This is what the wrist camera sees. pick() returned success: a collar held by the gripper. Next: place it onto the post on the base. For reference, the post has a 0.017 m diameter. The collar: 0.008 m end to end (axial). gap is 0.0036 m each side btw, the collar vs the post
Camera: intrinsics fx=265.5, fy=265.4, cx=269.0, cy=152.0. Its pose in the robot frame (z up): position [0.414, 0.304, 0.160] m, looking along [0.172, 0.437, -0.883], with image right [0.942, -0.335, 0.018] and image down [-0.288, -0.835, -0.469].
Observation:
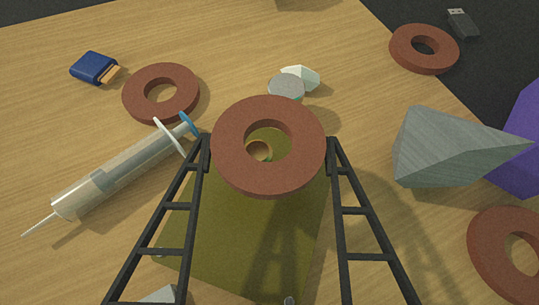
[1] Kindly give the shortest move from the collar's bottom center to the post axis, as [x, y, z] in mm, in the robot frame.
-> [-4.2, 5.4, 0.0]

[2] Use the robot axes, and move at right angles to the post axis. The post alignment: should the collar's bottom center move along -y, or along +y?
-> +y

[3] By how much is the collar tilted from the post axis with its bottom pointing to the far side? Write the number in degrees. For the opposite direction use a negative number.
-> 0

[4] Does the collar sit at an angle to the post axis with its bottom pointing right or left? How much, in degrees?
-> 0°

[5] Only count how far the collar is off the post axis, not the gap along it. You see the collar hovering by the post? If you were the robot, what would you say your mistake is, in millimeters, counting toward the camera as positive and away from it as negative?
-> +3.8 mm

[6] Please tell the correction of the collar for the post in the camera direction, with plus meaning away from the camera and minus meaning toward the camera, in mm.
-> +3.8 mm

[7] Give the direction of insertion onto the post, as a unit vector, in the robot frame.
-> [0.00, 0.00, -1.00]

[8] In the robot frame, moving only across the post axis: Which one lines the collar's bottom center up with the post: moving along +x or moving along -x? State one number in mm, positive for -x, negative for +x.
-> +4.2
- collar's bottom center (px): (268, 147)
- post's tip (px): (257, 150)
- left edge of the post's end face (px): (245, 150)
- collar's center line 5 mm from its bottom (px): (268, 142)
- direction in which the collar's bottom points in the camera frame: [-0.02, 0.47, 0.88]
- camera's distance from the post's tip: 14.5 cm
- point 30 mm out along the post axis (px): (255, 118)
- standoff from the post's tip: 10.8 mm
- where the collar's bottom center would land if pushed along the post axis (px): (267, 156)
